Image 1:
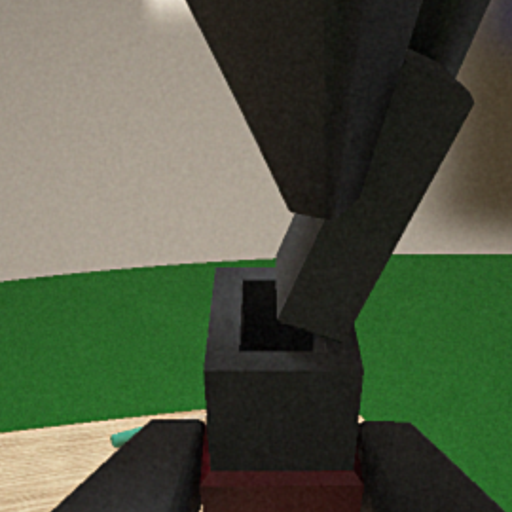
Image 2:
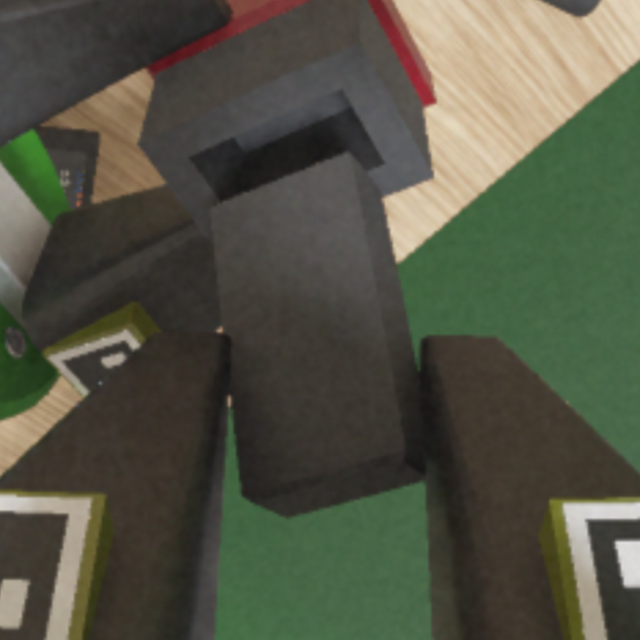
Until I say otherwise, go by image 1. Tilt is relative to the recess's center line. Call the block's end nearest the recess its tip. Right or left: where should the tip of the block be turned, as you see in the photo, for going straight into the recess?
right
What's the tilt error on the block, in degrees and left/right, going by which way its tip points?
21.2° left
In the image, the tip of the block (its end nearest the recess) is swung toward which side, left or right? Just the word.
left
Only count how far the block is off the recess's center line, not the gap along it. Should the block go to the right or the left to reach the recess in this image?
The left
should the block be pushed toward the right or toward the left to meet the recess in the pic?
toward the left
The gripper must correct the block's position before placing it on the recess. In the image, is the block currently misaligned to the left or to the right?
To the right
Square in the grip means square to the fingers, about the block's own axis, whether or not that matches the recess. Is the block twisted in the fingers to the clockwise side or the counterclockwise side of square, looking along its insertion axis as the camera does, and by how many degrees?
the counterclockwise side, 25.9 degrees
